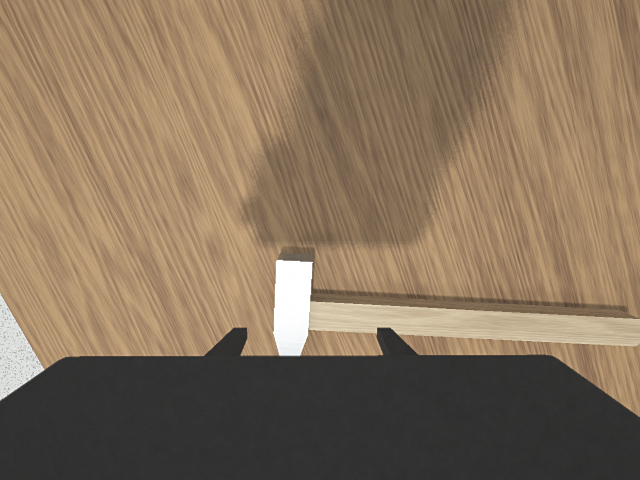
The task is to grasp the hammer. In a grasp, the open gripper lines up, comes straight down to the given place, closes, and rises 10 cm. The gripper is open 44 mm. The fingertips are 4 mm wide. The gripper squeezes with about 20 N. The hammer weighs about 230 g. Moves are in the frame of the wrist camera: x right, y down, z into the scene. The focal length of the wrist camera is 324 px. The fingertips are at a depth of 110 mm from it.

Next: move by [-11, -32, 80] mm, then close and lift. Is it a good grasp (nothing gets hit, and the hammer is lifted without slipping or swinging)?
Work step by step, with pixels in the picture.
Open fingertips: [258, 239] and [333, 239]
Their height above the table: 11 mm
Way in: clear.
Between the pads: nothing. They close 8 mm to the side of it.
Answer: No.

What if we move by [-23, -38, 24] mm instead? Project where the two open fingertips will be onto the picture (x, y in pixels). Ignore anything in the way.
[205, 224] and [312, 225]

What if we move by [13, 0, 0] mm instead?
[285, 332] and [414, 332]

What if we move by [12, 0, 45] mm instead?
[293, 305] and [385, 305]

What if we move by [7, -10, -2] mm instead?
[268, 303] and [399, 303]

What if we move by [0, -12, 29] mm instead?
[262, 284] and [365, 284]

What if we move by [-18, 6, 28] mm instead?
[220, 327] and [324, 327]

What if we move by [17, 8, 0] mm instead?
[298, 356] and [427, 355]
